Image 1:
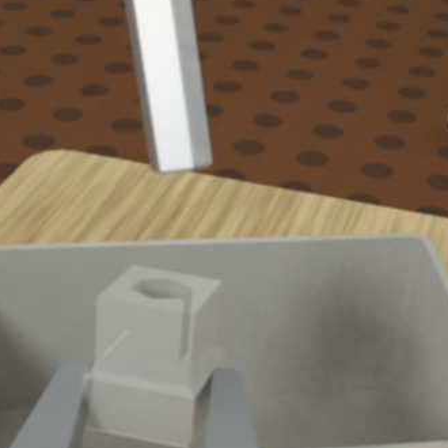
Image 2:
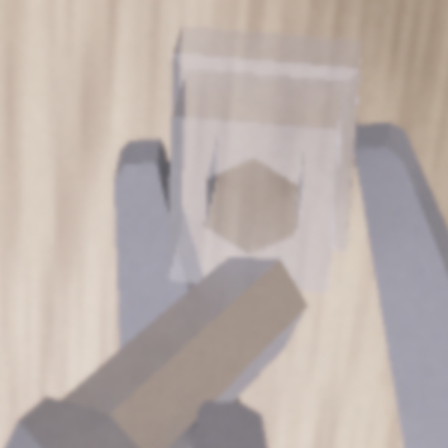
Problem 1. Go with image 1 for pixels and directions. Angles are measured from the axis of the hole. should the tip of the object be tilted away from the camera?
yes
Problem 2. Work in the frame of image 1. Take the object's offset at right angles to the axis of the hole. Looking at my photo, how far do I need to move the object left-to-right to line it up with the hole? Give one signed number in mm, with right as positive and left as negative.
-2 mm
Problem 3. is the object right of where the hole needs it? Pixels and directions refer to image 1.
yes
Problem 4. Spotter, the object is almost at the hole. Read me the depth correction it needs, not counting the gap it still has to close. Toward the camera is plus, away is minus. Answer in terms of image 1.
-1 mm
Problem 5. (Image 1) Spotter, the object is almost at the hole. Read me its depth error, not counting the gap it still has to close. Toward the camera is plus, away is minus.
+1 mm
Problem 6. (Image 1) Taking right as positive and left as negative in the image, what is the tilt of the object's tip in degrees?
12°
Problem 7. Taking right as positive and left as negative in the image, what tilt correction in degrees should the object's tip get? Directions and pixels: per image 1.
-12°
